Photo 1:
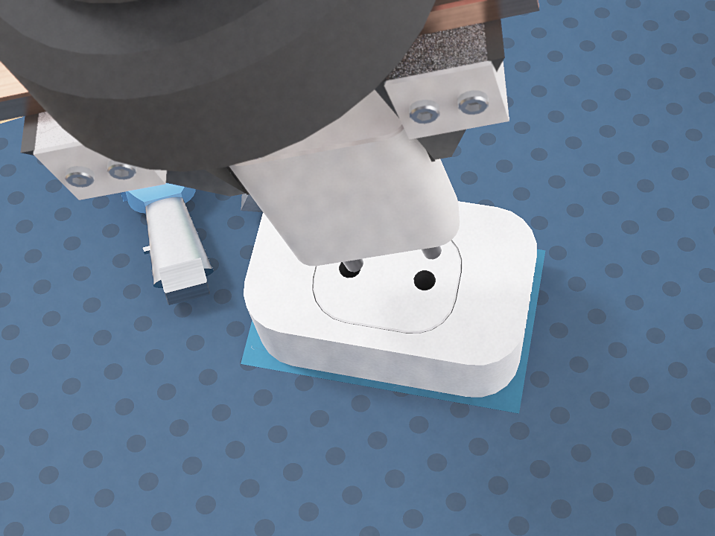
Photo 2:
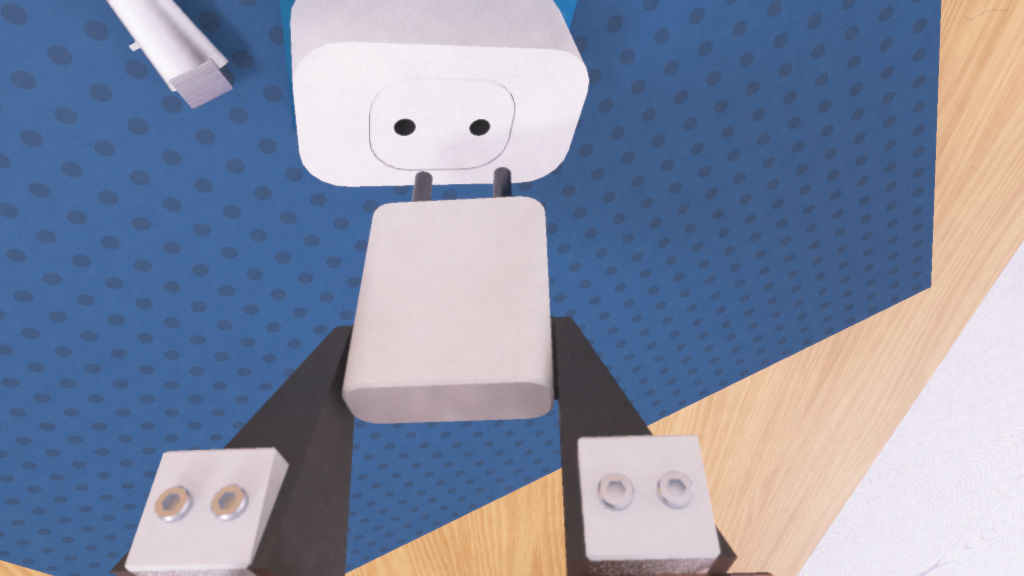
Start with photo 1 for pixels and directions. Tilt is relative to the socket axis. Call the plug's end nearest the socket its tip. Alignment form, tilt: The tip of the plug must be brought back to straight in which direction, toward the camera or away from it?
The tip must be brought back 4° away from the camera.

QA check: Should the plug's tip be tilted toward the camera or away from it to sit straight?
The tip should be tilted 4° away from the camera.

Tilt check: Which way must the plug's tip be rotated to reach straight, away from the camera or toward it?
The tip must be rotated 4° away from the camera.

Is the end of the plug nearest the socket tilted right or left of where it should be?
right

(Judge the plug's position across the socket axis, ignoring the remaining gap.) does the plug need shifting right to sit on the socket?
no

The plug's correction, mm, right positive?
-2.1 mm

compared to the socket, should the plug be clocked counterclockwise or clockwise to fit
clockwise

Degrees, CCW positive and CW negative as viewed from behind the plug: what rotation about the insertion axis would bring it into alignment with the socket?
-14°

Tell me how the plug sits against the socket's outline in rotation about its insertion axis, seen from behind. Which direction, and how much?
Counterclockwise, 14 degrees

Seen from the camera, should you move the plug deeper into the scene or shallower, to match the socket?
Deeper

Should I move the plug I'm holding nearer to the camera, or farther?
I should move it farther.
